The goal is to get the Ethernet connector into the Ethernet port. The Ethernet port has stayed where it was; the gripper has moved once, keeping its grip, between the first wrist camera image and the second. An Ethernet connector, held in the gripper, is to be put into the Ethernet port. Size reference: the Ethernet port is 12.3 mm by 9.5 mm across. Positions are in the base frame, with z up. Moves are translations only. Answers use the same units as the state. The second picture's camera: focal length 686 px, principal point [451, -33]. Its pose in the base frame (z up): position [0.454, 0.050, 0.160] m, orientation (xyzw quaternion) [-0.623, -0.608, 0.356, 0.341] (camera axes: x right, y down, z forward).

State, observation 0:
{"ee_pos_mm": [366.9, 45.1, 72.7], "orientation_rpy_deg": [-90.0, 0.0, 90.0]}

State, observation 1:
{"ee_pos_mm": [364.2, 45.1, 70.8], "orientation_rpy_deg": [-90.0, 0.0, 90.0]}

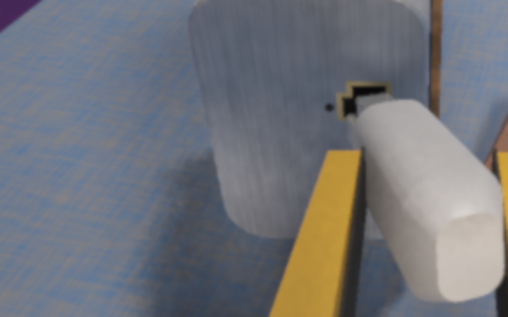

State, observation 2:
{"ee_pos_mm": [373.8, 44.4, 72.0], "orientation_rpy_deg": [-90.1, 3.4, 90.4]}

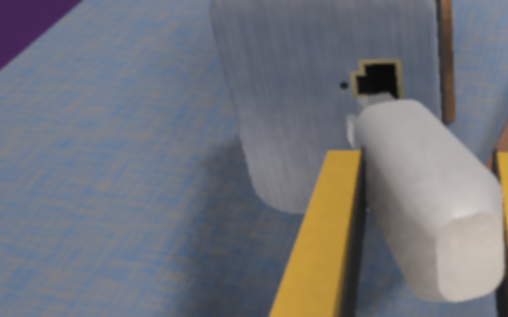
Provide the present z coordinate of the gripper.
72.0

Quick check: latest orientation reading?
[-90.1, 3.4, 90.4]

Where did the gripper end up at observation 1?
[364.2, 45.1, 70.8]
